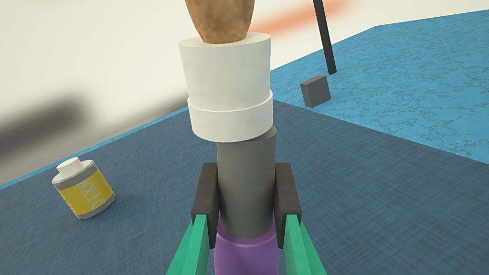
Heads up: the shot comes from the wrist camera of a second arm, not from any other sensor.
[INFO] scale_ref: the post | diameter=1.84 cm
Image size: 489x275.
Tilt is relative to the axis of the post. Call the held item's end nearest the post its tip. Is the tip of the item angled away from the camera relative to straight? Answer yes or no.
yes
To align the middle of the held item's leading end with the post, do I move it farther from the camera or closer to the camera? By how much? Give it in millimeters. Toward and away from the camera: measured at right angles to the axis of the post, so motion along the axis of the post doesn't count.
closer, 1.4 mm
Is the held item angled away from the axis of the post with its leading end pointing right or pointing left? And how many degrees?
right, 4°
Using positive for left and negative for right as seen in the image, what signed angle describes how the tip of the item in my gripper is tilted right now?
-4°
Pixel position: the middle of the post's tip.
[246, 129]
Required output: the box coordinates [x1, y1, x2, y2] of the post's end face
[216, 119, 276, 141]
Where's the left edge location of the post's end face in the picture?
[216, 129]
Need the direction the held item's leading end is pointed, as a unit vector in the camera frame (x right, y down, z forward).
[0.06, 0.88, 0.47]
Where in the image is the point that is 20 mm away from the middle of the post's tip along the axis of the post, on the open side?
[246, 61]
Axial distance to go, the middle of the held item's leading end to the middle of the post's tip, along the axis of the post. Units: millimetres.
1.5 mm
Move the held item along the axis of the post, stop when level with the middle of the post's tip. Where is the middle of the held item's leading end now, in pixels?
[232, 127]
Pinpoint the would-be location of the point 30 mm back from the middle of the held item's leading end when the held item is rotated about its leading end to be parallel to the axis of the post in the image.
[230, 15]
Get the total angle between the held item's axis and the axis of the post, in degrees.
7°
